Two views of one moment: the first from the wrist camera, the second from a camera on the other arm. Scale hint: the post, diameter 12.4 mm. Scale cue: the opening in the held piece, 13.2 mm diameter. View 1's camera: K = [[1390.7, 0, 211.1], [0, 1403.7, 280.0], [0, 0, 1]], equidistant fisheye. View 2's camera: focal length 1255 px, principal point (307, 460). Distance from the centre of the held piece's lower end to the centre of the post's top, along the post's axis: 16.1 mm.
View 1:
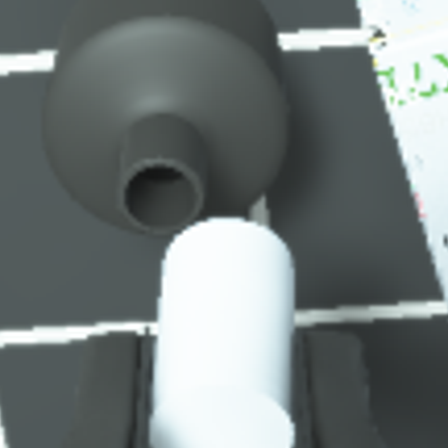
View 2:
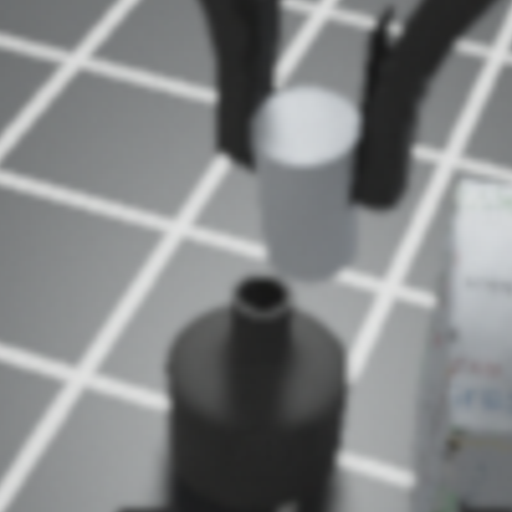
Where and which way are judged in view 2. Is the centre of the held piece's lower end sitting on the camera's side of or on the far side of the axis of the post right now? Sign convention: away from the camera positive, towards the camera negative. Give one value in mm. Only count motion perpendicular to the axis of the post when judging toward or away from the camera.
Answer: -4.5
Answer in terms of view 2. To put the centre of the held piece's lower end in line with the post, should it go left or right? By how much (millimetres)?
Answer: left, 8.4 mm
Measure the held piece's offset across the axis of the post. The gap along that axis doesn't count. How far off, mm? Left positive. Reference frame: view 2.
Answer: -8.4 mm
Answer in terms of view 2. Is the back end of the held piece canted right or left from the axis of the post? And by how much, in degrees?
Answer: left, 5°
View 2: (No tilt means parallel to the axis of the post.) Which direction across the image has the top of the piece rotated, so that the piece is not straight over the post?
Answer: Left
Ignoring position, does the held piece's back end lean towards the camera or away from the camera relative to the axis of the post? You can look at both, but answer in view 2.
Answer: towards
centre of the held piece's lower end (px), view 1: (228, 267)
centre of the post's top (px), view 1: (160, 197)
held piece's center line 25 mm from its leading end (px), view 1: (221, 410)
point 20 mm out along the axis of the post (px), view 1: (155, 277)
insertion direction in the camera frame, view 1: [0.00, -0.56, 0.83]
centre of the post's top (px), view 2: (262, 293)
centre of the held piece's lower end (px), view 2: (310, 248)
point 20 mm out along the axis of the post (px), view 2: (266, 211)
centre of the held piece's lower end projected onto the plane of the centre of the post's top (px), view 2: (305, 313)
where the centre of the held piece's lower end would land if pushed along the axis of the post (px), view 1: (227, 204)
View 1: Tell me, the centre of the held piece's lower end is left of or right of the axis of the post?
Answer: right
